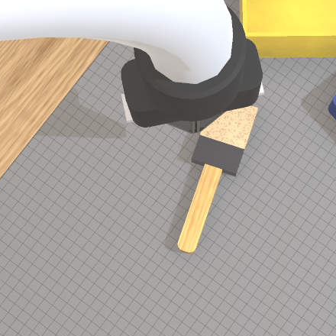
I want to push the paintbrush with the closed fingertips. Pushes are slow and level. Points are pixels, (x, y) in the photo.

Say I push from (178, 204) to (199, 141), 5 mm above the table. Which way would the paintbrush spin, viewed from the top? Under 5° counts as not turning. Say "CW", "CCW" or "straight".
CW
